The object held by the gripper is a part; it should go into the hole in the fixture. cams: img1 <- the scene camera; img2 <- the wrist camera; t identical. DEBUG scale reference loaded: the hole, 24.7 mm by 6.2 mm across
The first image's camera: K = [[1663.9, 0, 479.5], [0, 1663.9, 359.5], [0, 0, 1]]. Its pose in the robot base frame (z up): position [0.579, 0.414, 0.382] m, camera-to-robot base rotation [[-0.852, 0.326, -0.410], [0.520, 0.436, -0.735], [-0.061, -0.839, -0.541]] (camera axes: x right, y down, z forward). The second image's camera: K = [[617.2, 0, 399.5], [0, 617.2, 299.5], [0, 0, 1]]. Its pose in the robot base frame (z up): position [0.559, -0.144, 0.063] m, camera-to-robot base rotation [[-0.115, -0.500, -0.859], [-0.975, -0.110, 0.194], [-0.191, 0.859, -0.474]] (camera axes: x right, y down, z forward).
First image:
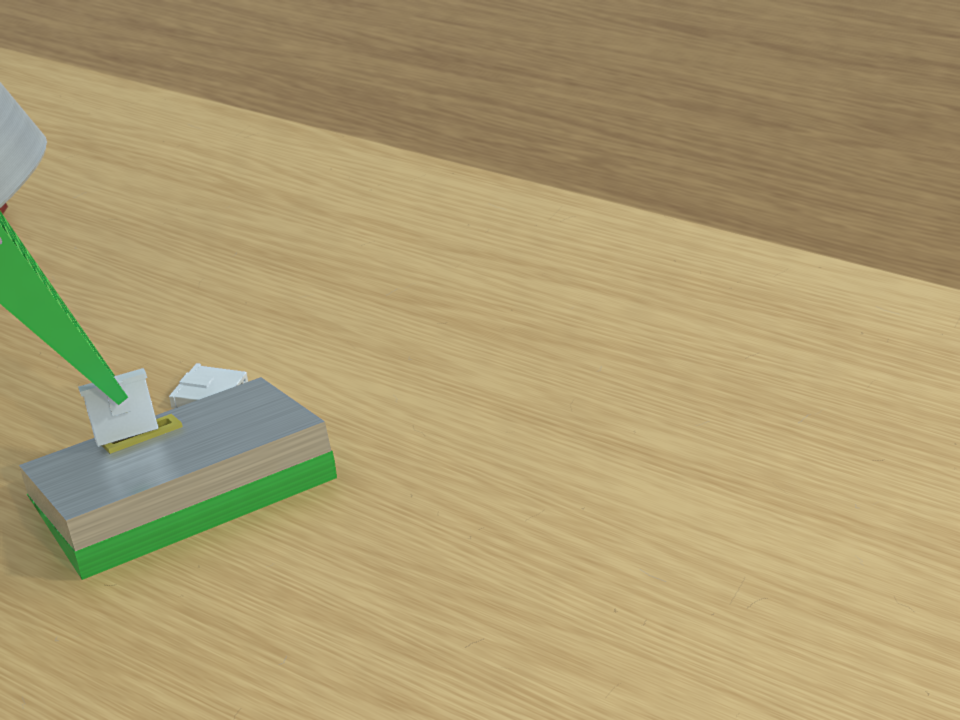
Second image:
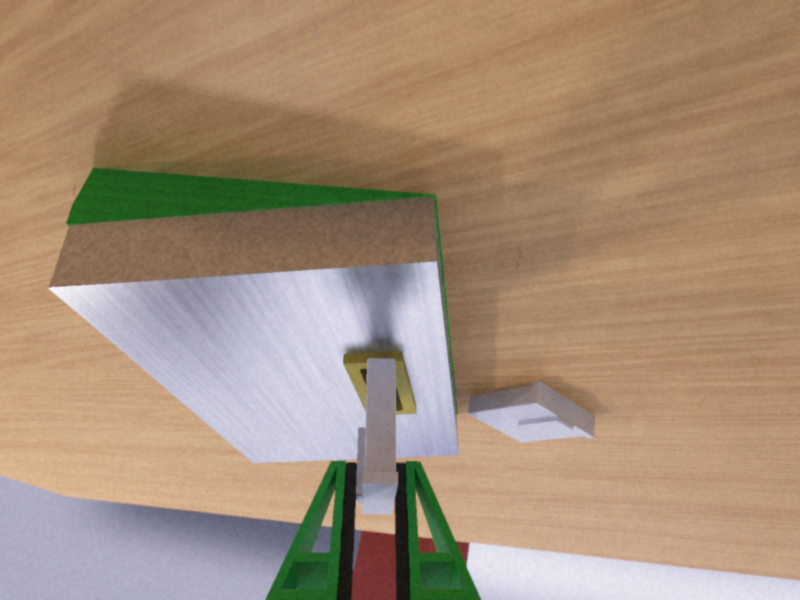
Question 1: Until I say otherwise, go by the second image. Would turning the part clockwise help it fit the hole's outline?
No.

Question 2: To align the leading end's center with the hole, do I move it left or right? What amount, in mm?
right, 1 mm

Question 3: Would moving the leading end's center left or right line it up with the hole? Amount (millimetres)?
right, 1 mm

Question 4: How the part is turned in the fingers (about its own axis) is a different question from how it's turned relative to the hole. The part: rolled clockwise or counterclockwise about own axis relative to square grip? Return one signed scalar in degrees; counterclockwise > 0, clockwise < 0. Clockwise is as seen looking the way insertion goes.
-1

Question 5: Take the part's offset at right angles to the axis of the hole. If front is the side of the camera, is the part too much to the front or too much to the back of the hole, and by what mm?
Too much to the front, 5 mm.

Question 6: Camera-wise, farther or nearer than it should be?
Nearer

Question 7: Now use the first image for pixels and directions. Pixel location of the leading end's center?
[127, 435]

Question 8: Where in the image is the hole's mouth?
[140, 431]

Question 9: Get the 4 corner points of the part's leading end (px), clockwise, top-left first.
[95, 441], [156, 424], [158, 428], [97, 447]

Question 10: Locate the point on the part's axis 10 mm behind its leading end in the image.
[120, 412]

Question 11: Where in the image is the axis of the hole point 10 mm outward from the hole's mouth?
[134, 407]

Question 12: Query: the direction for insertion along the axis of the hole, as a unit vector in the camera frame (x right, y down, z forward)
[0.16, 0.91, 0.39]

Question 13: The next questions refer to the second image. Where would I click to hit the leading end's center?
[380, 382]

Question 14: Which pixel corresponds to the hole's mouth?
[383, 391]

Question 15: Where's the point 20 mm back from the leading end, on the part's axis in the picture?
[378, 480]

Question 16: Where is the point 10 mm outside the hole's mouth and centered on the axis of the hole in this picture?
[382, 436]

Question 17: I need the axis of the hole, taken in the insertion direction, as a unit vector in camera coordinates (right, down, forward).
[0.00, -0.86, 0.50]

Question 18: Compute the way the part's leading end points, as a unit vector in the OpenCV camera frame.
[0.00, -0.86, 0.50]

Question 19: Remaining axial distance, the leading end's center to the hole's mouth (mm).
0 mm

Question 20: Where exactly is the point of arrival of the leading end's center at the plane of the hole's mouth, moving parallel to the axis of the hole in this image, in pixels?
[380, 381]

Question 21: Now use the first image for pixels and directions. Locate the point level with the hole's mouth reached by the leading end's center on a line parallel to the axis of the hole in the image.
[127, 435]

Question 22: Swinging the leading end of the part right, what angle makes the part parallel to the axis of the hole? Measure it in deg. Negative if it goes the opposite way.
0
